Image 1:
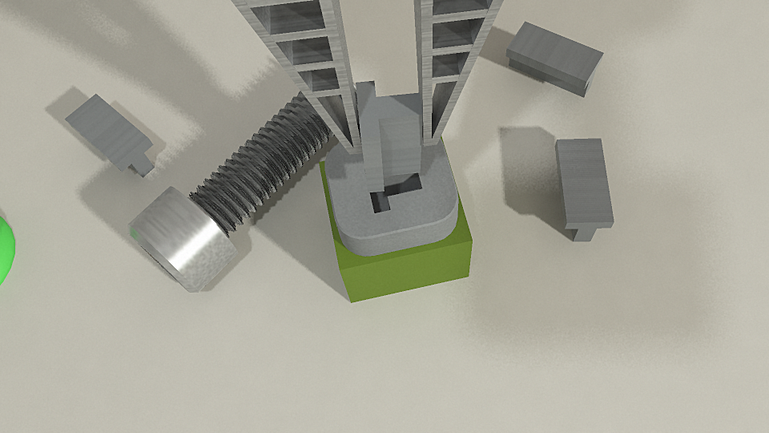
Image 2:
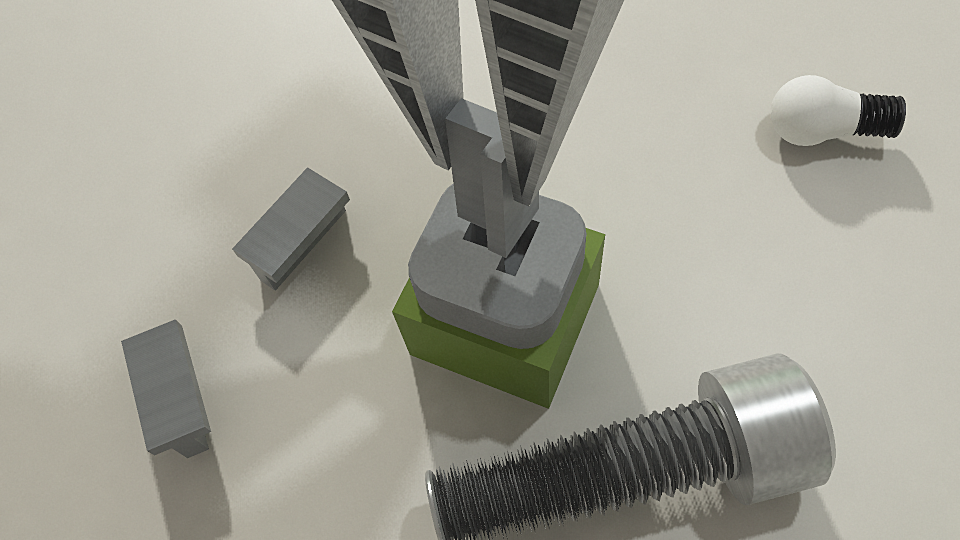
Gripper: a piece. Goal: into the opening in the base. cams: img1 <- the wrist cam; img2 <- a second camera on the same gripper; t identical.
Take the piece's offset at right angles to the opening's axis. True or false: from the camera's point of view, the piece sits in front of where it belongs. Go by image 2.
True
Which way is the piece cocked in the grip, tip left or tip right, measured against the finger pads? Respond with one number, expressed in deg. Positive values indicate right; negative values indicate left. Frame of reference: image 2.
+2
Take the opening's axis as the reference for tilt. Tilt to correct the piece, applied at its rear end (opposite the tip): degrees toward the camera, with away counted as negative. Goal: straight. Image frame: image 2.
6°
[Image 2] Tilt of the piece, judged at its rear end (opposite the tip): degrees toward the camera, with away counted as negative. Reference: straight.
-6°
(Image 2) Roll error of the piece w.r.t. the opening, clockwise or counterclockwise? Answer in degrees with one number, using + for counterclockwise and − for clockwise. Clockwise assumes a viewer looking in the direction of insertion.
-7
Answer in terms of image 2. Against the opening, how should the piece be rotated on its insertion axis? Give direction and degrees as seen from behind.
Anticlockwise 7°
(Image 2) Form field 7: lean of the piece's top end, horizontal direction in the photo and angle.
Right, 2°
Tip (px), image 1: (392, 165)
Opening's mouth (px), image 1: (394, 185)
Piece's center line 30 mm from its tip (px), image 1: (389, 109)
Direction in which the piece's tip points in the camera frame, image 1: [0.03, 0.36, 0.93]
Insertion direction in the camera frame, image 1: [0.07, 0.45, 0.89]
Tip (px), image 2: (493, 219)
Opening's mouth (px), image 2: (497, 238)
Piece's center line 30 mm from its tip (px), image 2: (486, 126)
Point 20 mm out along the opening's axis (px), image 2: (492, 192)
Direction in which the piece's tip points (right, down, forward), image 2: [0.05, 0.53, 0.85]
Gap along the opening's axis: 9.7 mm
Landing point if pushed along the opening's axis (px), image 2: (495, 241)
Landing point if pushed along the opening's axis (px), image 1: (394, 183)
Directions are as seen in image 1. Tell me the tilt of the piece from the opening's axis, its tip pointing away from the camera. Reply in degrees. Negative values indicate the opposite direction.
+5
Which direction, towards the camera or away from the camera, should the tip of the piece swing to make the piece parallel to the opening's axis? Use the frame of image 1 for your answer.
Towards
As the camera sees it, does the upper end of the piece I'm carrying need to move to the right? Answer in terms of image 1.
No
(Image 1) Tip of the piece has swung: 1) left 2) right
1
